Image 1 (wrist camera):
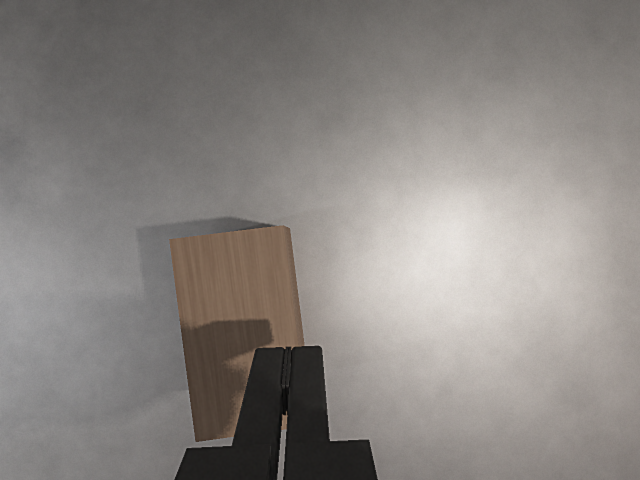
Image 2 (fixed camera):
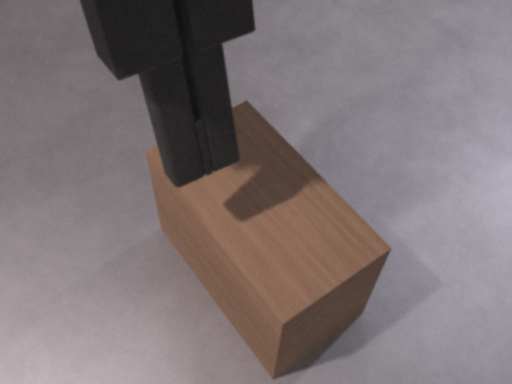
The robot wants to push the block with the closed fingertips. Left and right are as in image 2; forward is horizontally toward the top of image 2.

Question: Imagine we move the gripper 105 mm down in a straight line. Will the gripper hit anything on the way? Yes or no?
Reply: Yes
